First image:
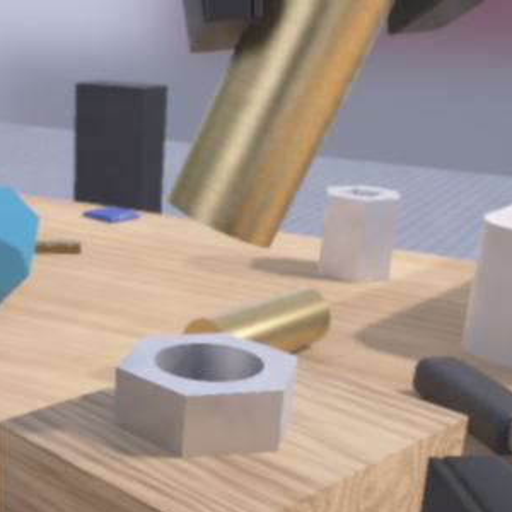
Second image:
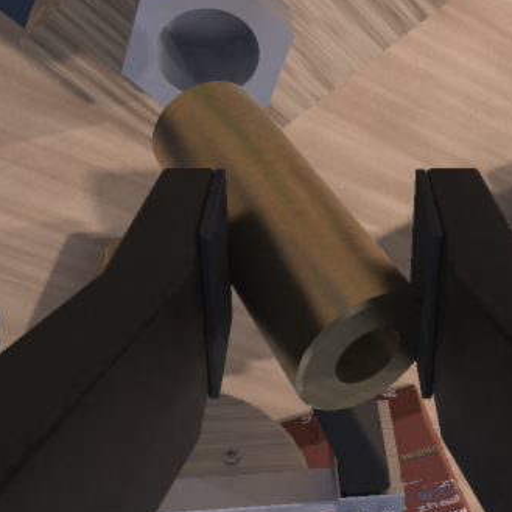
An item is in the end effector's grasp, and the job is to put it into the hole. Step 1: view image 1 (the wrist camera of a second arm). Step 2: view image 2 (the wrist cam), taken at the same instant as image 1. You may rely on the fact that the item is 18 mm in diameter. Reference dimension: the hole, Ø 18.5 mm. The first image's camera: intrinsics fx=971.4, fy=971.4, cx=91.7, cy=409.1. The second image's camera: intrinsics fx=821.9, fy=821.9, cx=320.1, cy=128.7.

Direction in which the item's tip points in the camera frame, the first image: [-0.39, 0.85, 0.35]
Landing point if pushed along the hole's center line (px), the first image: (208, 361)
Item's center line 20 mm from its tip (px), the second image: (261, 206)
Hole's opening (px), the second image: (207, 54)
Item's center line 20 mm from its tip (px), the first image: (277, 100)
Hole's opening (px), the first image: (208, 361)
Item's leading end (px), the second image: (207, 131)
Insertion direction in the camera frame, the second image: [-0.11, -0.59, 0.80]
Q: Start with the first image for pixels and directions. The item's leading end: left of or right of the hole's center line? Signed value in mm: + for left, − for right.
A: 0
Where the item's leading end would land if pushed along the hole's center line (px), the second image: (207, 54)
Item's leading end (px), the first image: (218, 222)
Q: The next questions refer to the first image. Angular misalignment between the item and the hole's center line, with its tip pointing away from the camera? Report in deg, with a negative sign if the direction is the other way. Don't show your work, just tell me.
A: -4
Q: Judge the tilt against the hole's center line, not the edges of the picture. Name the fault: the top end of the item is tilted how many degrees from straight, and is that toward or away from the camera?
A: 4 degrees away from the camera
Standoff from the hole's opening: 23 mm
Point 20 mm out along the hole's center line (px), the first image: (217, 243)
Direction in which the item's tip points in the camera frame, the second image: [-0.47, -0.52, 0.71]
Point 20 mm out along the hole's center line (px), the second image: (207, 119)
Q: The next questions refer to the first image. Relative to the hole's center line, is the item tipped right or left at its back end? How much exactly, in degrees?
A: 22 deg right
